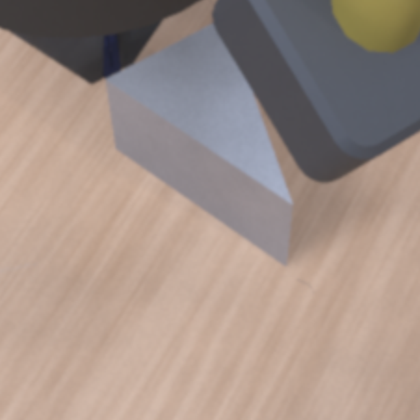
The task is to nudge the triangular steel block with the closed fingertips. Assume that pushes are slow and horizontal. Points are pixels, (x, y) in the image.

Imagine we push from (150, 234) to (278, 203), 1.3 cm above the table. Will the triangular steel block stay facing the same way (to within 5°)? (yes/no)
no
